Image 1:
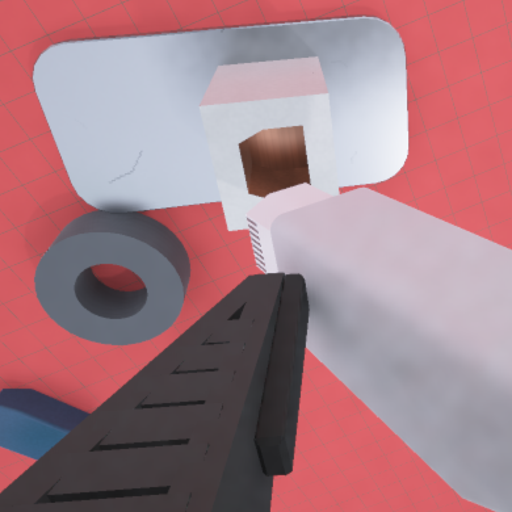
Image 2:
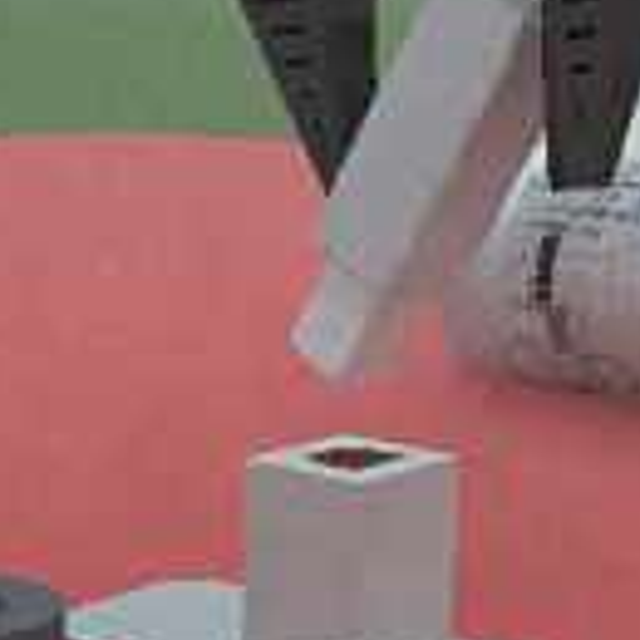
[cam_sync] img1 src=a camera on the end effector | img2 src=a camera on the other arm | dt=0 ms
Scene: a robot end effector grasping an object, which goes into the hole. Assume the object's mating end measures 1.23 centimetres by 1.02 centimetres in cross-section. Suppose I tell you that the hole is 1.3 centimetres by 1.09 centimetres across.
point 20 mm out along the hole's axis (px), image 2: [356, 313]
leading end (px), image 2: [335, 359]
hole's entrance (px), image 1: [275, 165]
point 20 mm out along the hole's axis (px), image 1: [274, 219]
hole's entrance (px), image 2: [352, 457]
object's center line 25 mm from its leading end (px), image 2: [418, 198]
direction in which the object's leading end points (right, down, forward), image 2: [-0.45, 0.78, 0.44]
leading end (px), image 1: [281, 229]
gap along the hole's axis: 14.3 mm

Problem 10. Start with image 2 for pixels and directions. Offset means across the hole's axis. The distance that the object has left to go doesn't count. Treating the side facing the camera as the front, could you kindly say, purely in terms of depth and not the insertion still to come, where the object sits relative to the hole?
In front of it

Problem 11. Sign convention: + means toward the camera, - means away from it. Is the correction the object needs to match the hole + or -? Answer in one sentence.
The correction is -.
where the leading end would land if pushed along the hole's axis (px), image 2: [333, 463]
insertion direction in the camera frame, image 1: [-0.16, -0.51, 0.85]
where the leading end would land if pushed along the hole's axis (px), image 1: [281, 190]

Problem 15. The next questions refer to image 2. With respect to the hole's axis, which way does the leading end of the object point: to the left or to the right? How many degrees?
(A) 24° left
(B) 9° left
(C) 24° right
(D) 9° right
A

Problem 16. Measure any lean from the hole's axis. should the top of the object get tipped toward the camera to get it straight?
no
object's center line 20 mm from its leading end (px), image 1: [353, 277]

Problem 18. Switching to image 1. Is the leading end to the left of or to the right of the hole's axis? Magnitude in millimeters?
1.0 mm right

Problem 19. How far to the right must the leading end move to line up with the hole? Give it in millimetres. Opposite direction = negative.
-1.0
